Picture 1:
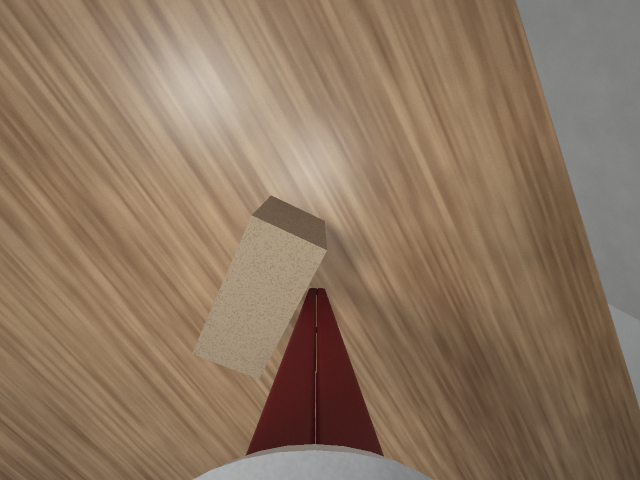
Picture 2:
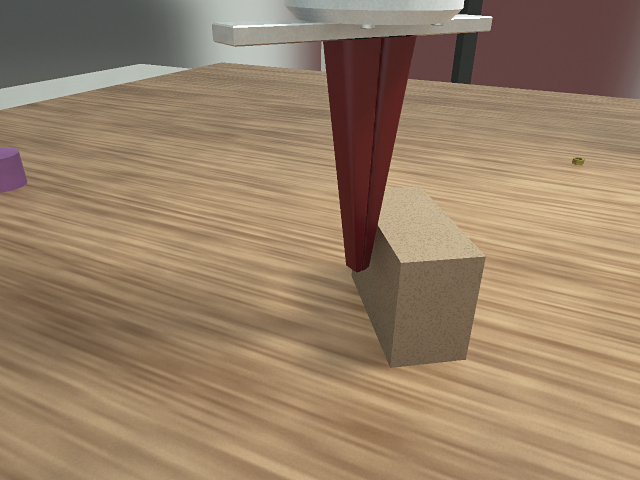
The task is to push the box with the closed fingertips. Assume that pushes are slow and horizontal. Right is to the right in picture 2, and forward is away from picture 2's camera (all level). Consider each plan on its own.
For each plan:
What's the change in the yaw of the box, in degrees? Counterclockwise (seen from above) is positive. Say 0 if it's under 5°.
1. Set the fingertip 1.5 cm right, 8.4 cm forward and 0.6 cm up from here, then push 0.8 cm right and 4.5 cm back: 0
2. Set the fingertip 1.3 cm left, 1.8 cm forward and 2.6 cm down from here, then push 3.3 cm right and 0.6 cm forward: -26
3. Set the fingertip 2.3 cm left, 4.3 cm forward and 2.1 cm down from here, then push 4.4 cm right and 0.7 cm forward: -27
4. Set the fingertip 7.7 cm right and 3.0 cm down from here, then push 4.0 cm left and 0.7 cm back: -25
